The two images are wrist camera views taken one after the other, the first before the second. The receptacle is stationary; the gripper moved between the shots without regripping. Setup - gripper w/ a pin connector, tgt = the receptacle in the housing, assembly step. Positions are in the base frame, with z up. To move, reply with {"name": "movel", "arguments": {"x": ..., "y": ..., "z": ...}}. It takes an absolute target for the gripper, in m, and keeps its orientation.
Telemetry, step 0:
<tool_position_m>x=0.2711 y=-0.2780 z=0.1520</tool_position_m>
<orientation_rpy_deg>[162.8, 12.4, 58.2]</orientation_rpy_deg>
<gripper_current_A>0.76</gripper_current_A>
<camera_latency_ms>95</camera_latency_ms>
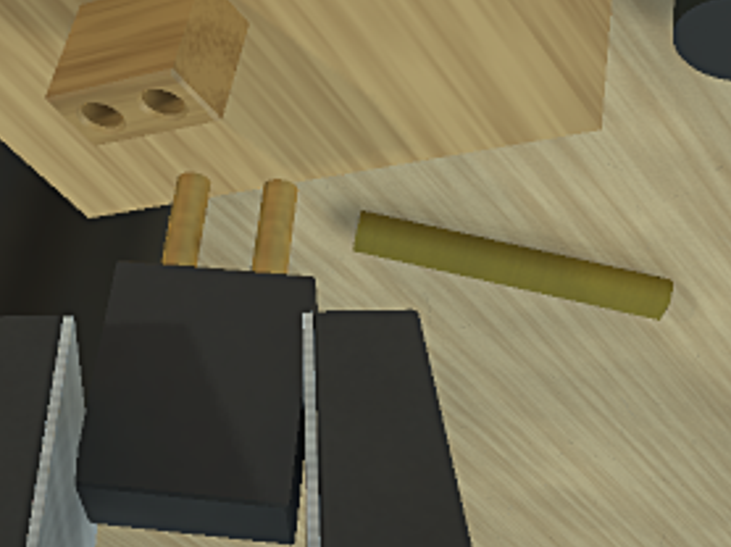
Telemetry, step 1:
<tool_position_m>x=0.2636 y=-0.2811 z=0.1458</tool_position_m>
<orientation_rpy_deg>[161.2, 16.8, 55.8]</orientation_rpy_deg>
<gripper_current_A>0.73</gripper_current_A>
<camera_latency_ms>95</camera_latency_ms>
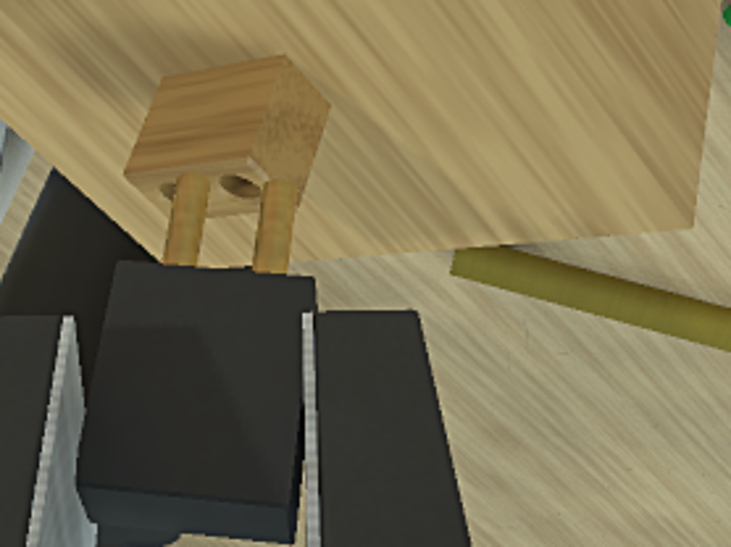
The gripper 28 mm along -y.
{"name": "movel", "arguments": {"x": 0.2636, "y": -0.3091, "z": 0.1458}}
